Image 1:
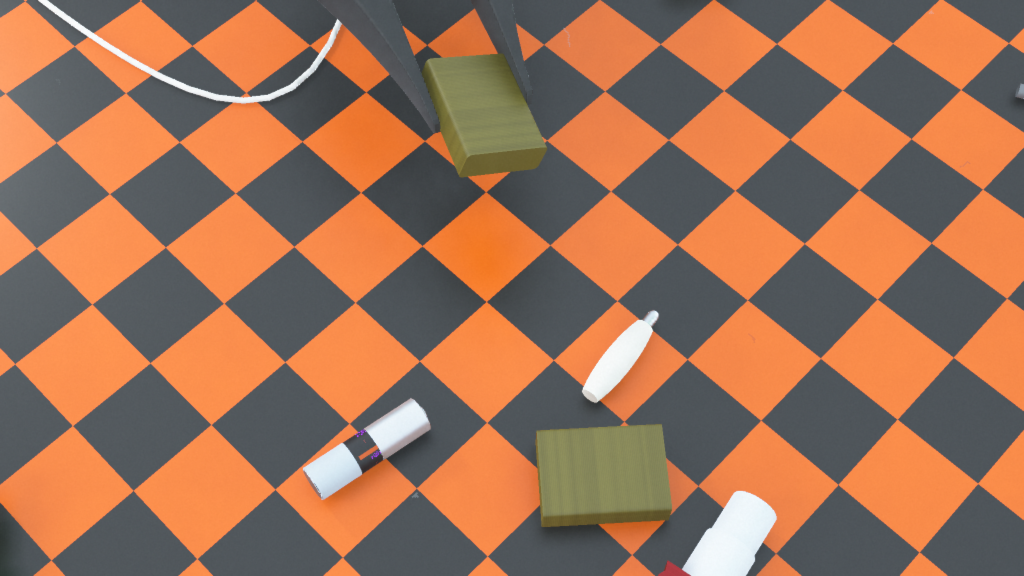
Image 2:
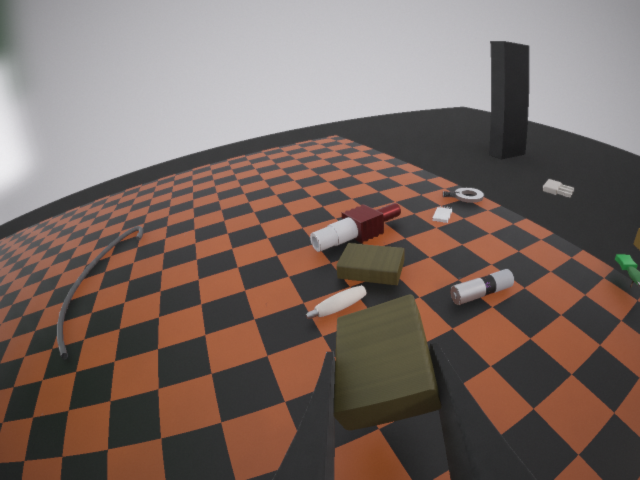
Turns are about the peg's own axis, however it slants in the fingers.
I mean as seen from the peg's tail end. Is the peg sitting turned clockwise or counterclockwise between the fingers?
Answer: Counterclockwise
